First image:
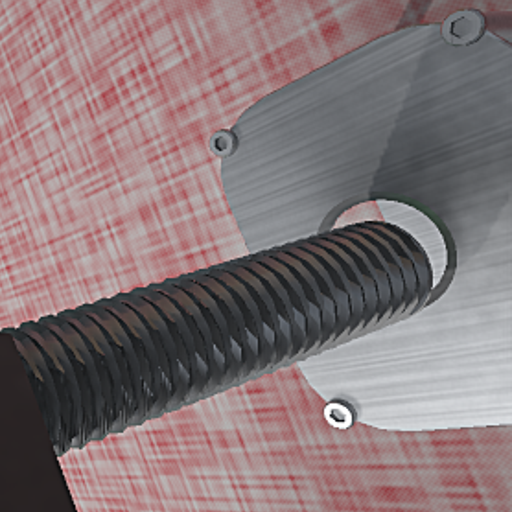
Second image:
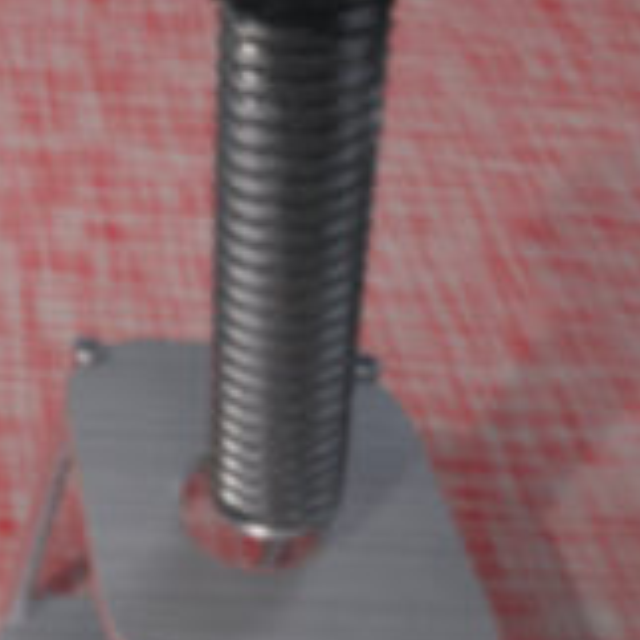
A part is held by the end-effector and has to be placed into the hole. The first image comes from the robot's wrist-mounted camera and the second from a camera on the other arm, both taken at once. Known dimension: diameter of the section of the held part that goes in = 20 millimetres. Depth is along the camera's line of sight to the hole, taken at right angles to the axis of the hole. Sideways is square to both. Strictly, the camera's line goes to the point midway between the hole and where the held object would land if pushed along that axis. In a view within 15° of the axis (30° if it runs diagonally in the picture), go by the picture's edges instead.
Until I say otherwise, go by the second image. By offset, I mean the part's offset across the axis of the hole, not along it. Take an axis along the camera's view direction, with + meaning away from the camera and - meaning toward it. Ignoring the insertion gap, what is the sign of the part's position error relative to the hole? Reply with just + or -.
-

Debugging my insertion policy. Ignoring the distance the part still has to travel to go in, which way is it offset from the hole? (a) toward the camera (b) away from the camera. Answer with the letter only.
a
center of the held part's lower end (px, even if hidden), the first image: (381, 269)
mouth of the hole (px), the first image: (380, 253)
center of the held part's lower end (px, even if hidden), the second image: (274, 494)
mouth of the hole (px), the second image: (249, 509)
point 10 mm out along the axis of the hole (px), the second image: (268, 465)
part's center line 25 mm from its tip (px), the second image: (282, 368)
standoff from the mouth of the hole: 6.2 mm
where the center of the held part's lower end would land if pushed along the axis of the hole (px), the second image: (262, 521)
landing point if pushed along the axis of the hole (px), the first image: (393, 262)
